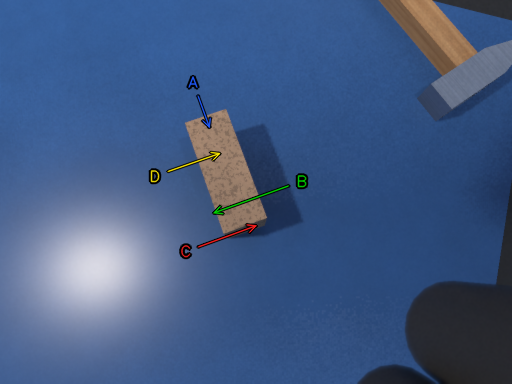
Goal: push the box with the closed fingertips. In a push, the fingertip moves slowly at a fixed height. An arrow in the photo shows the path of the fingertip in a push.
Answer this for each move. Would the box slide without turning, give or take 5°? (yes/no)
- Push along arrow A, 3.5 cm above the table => yes
